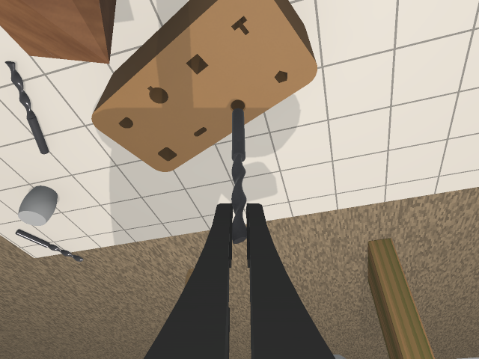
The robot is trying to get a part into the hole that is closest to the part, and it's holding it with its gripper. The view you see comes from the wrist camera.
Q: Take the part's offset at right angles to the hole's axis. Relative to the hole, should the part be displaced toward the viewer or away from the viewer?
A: Away from the viewer
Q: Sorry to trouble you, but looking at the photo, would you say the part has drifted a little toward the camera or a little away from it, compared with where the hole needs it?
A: toward
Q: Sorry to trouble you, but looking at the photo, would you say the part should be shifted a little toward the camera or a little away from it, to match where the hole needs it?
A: away
